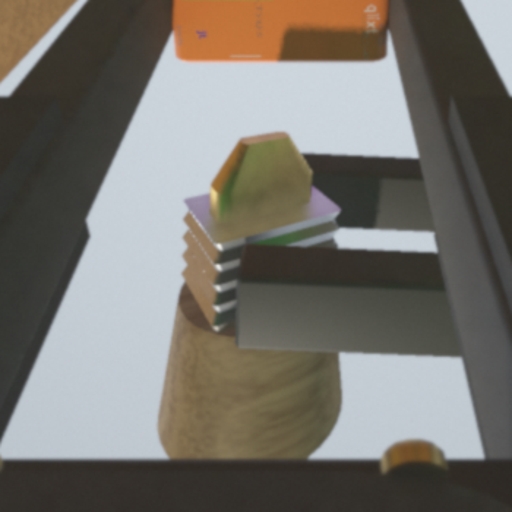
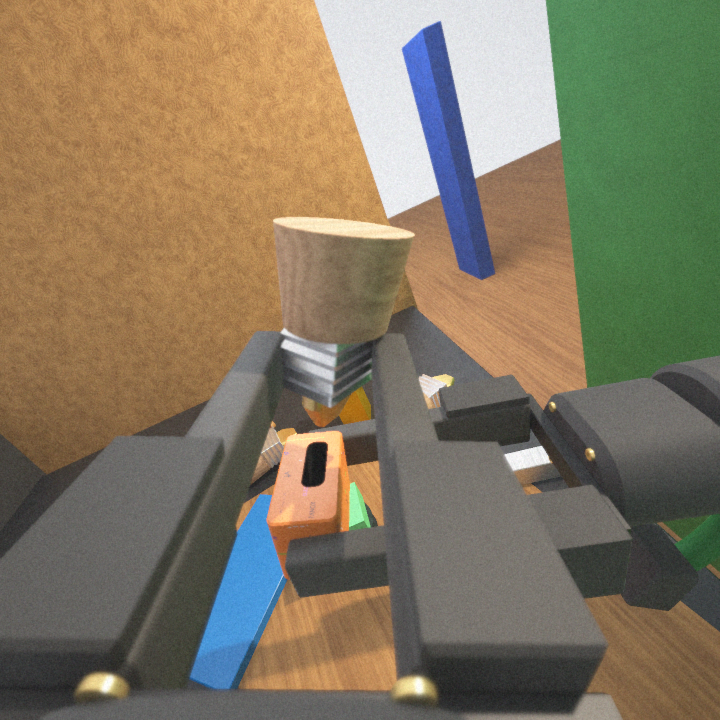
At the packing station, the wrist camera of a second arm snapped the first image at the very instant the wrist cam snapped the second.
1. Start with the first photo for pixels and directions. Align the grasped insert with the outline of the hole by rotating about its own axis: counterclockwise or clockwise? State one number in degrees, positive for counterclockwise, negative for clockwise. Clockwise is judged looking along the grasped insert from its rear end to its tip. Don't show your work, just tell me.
31.3
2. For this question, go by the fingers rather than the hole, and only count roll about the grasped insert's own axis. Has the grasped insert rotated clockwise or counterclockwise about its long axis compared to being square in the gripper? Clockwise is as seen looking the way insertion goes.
Clockwise
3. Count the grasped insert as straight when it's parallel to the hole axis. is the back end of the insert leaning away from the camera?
no
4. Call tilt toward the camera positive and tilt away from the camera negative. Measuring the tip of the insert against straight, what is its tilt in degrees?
-12.5°
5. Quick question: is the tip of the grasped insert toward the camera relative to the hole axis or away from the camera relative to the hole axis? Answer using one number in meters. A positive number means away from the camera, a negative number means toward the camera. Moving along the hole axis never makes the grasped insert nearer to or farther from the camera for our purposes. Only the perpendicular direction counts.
-0.0096
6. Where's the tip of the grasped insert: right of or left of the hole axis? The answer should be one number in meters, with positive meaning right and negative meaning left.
-0.0012
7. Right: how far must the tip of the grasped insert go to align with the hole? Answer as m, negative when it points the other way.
0.0012
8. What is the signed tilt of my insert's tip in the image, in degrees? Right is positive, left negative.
4.2°
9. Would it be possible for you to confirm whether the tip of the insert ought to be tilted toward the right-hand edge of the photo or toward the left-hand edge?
It ought to be tilted toward the left-hand edge.
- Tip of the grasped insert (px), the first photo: (264, 137)
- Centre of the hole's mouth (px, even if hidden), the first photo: (265, 43)
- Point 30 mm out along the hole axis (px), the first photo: (268, 131)
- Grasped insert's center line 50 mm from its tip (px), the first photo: (257, 297)
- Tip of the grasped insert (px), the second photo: (327, 418)
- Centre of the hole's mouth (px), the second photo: (315, 462)
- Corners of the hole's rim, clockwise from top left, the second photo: (307, 442), (328, 440), (324, 486), (299, 488)
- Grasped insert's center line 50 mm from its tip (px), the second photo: (337, 315)
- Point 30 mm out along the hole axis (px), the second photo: (305, 412)
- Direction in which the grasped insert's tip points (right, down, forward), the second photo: [-0.11, 0.90, 0.41]
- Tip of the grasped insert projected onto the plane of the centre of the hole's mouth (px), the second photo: (334, 460)
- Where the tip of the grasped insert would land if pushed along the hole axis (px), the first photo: (262, 58)
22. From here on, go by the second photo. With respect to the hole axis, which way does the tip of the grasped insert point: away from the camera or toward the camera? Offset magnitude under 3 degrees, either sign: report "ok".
ok
